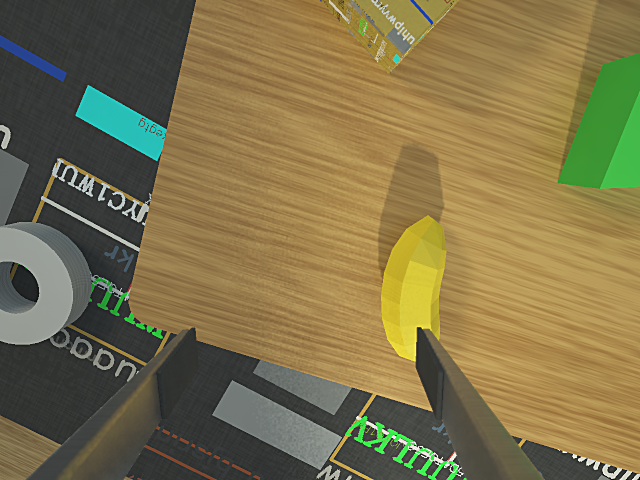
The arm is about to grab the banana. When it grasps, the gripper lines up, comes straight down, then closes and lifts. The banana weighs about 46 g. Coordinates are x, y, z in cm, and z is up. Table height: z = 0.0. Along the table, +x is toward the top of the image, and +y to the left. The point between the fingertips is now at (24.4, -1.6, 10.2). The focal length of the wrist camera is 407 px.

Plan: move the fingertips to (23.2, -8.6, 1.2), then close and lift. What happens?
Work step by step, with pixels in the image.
Open fingertips: (366, 296) and (504, 295)
Their height above the table: 1.2 cm
Way in: clear.
The fingers overlap it by 1.7 cm from their tips.
Width at the pads: 3.3 cm
Once gripped, the pads press on it head-on.
Weight: about 46 g
Center of mass: (414, 295), 0.3 cm horizontally from the middle of where it's gripped
The pads can hold that.
Answer: It's held firmly, and lifts cleanly.
